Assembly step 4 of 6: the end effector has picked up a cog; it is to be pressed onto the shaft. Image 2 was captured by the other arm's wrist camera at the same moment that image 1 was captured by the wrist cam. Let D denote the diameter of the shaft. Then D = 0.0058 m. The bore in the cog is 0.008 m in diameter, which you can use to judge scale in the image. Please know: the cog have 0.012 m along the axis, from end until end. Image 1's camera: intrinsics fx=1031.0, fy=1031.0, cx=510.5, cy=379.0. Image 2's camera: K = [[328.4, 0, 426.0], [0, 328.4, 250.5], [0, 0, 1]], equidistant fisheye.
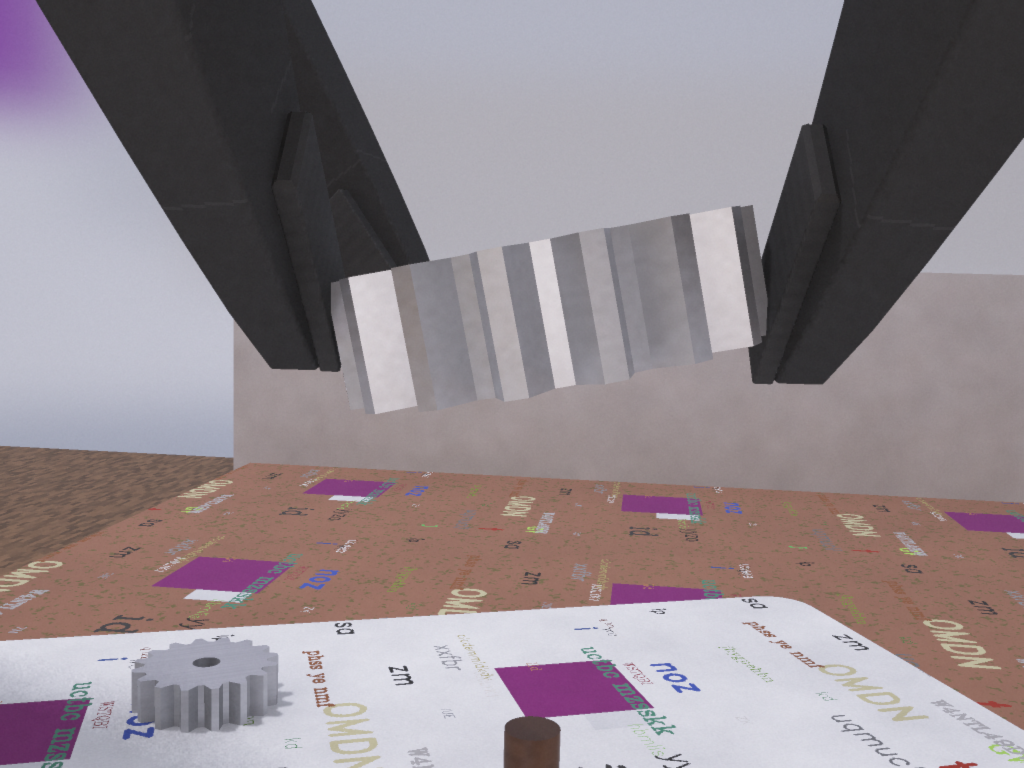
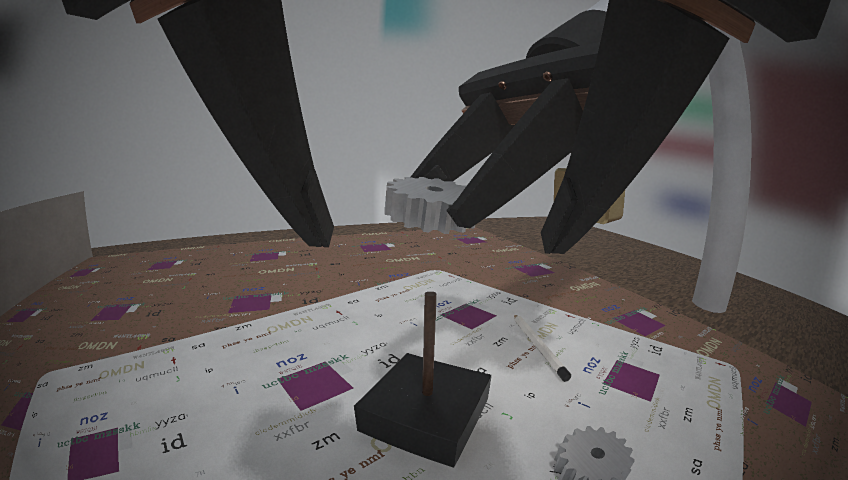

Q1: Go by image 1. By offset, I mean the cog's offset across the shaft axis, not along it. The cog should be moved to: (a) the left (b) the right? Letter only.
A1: a

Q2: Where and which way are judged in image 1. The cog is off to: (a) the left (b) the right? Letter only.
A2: b

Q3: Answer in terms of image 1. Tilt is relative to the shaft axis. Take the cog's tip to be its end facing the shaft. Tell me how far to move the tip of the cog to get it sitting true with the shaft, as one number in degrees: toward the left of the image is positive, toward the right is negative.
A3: 12°
